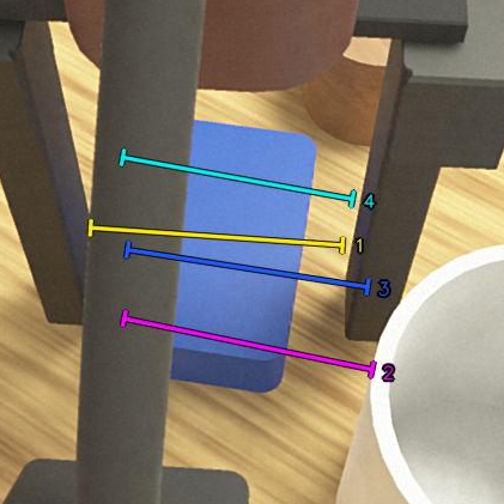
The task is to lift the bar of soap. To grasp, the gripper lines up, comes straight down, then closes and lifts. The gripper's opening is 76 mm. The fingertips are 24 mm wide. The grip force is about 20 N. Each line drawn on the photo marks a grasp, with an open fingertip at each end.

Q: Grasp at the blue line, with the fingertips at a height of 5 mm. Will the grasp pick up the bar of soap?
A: Yes.
